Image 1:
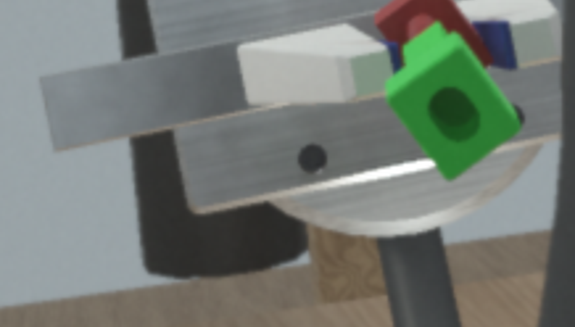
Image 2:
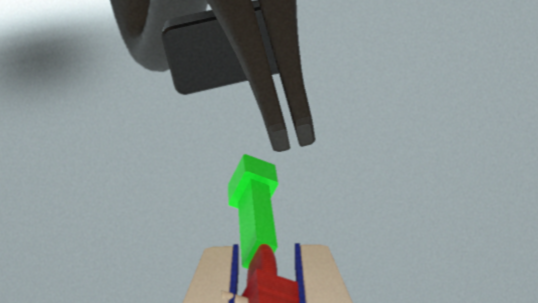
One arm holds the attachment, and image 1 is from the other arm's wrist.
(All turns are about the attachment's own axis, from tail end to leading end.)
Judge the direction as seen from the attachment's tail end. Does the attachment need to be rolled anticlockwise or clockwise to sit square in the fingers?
Anticlockwise
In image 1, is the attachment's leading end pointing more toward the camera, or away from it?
Toward
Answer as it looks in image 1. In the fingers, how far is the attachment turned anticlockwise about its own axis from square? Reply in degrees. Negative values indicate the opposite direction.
+26
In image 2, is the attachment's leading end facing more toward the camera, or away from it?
Away
